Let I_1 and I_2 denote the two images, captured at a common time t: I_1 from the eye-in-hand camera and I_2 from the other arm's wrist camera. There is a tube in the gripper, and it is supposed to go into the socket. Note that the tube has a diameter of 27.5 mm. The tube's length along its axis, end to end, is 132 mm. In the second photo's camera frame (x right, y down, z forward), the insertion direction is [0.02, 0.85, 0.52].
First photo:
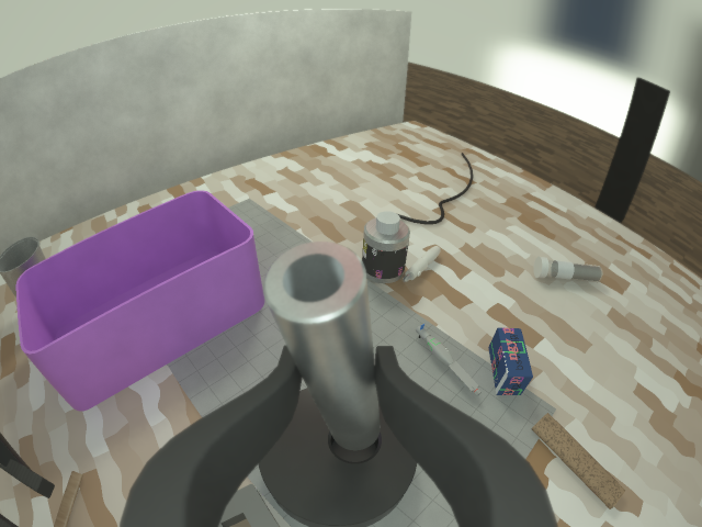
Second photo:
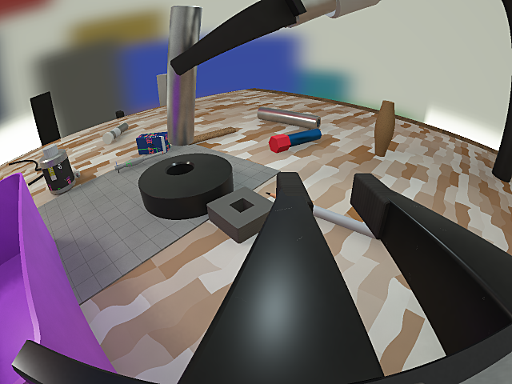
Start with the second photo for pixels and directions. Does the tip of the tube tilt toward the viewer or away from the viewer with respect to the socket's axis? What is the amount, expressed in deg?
Away, 9°
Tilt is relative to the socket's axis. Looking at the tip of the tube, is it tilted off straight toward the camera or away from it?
Away
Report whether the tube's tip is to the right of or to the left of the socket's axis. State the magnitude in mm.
Right, 6.0 mm
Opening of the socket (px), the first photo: [354, 439]
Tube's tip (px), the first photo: [355, 427]
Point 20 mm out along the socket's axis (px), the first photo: [355, 426]
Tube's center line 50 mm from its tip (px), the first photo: [346, 395]
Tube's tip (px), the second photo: [180, 139]
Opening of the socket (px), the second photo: [179, 168]
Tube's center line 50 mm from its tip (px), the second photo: [181, 93]
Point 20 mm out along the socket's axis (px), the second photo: [176, 151]
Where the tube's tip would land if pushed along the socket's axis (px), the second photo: [185, 167]
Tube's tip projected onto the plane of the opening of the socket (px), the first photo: [353, 448]
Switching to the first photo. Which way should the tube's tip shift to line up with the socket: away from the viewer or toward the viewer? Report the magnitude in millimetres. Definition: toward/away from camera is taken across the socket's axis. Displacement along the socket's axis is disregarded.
Away, 6.3 mm
